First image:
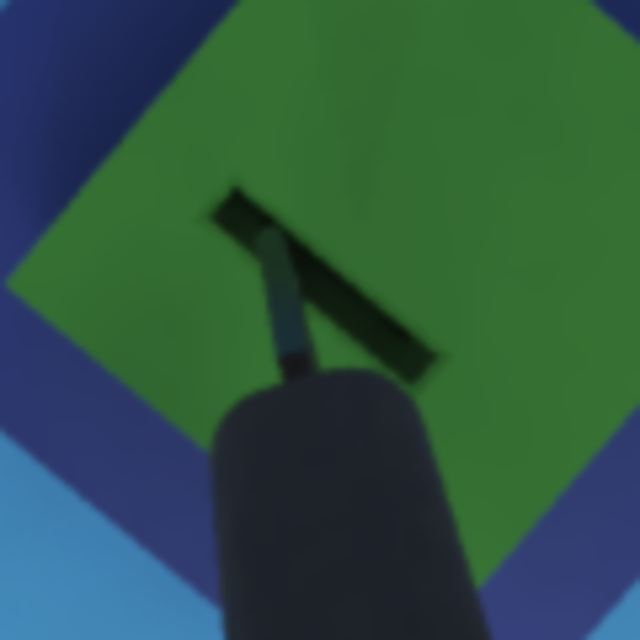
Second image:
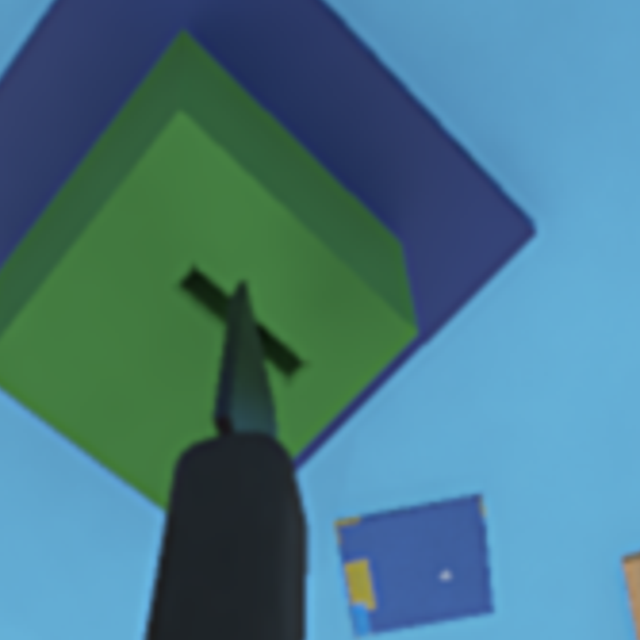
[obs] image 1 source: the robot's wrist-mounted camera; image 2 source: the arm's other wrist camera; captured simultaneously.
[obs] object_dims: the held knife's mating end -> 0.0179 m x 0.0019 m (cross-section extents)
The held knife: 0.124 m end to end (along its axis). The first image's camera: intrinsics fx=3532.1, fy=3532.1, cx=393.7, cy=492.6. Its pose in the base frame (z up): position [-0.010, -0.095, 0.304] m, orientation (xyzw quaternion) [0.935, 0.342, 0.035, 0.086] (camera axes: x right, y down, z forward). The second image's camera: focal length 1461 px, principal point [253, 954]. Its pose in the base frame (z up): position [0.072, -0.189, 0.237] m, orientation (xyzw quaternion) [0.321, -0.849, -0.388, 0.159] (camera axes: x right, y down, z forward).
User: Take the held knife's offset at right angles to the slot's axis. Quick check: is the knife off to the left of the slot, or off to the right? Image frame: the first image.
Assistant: It's off to the left.
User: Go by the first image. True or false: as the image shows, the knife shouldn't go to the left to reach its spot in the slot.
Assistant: True
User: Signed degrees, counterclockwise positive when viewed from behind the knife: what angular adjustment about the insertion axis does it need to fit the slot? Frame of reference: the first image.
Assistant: +35
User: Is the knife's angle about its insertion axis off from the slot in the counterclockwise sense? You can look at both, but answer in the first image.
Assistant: No.
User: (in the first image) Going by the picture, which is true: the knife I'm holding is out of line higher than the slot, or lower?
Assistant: lower
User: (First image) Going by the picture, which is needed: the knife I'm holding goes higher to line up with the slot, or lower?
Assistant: higher
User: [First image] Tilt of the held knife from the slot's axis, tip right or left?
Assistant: Left
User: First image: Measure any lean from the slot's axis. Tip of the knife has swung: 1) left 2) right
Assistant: 1
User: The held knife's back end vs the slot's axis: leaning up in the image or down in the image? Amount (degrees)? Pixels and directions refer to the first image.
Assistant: 5 degrees down
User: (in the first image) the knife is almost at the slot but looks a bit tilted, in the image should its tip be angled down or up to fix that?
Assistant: its tip should be angled down.
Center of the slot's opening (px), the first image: [323, 288]
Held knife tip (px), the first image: [299, 334]
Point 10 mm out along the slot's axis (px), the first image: [321, 307]
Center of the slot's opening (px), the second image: [243, 327]
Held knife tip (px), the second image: [257, 344]
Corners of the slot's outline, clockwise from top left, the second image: [194, 269], [305, 365], [288, 381], [178, 287]
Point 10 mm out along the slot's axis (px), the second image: [244, 365]
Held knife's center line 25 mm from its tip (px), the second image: [248, 432]
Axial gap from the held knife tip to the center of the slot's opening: 8.7 mm
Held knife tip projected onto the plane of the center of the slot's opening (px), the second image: [255, 311]
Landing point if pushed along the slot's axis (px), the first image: [301, 317]
